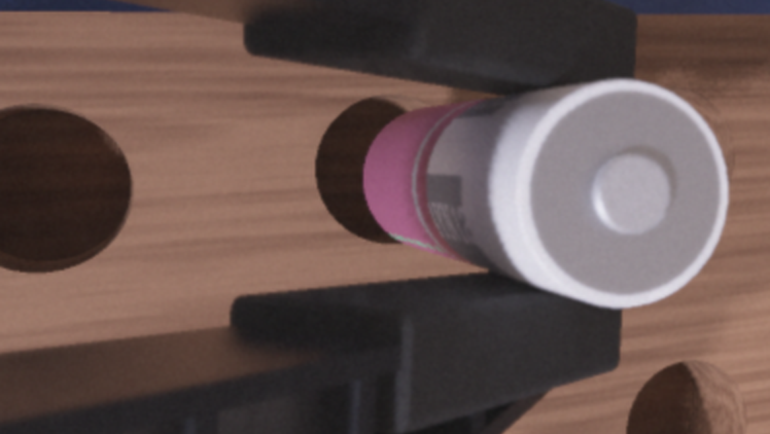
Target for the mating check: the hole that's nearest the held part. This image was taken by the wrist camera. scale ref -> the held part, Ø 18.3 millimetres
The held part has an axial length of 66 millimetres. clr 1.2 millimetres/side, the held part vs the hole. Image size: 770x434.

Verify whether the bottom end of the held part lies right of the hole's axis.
Yes
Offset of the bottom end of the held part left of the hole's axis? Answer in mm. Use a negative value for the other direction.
-2
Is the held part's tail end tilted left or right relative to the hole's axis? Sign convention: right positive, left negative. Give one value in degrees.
0
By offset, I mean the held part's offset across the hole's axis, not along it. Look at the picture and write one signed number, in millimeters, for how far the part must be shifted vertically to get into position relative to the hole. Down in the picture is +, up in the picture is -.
-1 mm
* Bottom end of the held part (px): (437, 178)
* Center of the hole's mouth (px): (393, 169)
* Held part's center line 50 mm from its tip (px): (567, 188)
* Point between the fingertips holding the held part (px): (557, 186)
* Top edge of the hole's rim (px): (393, 94)
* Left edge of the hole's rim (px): (314, 169)
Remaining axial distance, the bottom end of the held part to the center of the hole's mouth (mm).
Can't tell exactly from nearly end-on: probably 8 to 26 mm. A side view would help.
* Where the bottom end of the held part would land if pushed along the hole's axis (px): (410, 177)
